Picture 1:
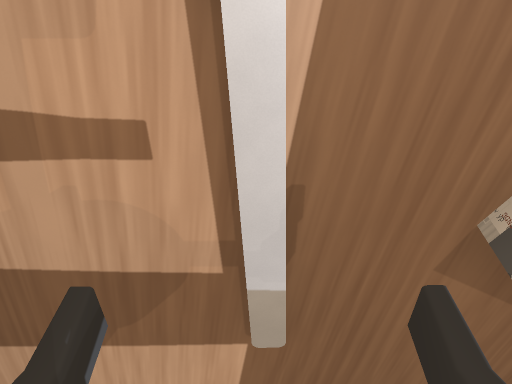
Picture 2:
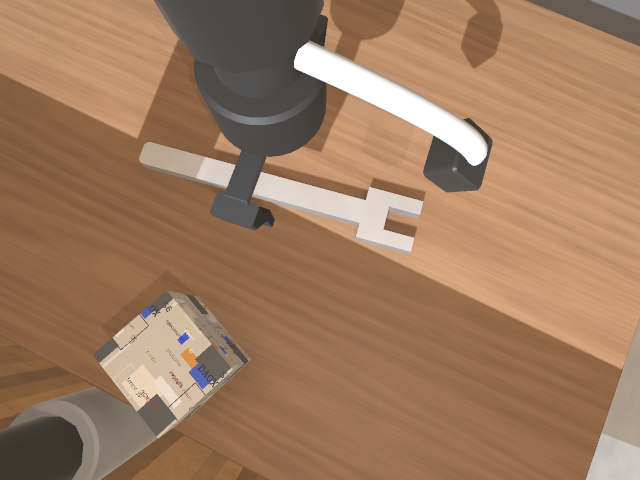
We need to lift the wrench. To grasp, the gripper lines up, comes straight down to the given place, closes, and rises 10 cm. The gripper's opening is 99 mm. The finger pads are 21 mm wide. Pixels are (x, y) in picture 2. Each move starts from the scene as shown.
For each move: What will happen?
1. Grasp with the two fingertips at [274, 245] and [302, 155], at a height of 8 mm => It's held firmly, and lifts cleanly.
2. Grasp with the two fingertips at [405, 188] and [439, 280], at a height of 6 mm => A finger catches its edge, and pushes it aside.
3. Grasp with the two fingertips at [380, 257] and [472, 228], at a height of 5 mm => A finger catches its edge, and pushes it aside.
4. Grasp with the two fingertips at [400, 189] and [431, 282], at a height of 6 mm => It swings in the fingers, since they grip too far from its center of mass.
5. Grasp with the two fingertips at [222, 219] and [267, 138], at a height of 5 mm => It swings in the fingers, since they grip too far from its center of mass.
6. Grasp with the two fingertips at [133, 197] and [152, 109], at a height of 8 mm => It swings in the fingers, since they grip too far from its center of mass.
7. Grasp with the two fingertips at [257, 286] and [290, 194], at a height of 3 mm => A finger hits the wrench on the way in.
